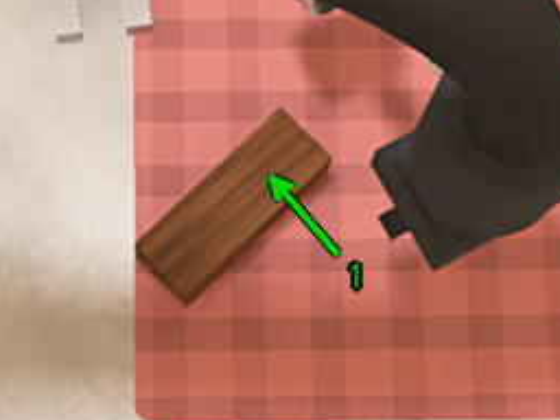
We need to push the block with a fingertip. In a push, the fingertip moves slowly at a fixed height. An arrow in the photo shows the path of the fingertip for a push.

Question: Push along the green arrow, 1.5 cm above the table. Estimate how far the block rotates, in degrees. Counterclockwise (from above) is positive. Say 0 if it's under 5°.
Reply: 20
